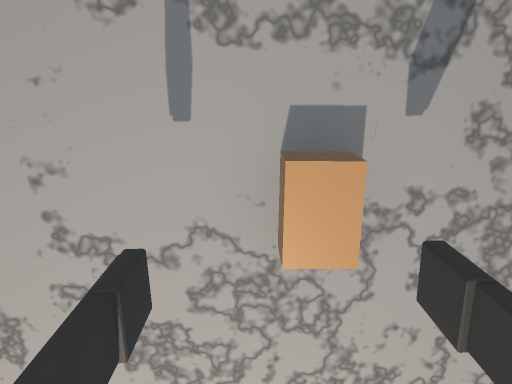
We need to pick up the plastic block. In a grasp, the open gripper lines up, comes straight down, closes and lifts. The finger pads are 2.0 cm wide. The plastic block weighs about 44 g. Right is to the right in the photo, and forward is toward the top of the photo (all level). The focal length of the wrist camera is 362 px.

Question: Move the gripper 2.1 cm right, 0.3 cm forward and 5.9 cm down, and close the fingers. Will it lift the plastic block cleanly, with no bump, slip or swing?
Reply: Yes

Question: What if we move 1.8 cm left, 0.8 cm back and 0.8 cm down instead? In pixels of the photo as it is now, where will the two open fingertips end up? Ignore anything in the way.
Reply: (108, 287) and (358, 280)

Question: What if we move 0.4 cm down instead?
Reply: (153, 273) and (412, 265)

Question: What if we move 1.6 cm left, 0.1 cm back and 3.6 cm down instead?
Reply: (133, 241) and (343, 235)

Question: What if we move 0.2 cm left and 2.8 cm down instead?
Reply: (162, 245) and (382, 239)

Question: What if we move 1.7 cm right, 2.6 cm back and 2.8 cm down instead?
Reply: (212, 301) and (422, 295)
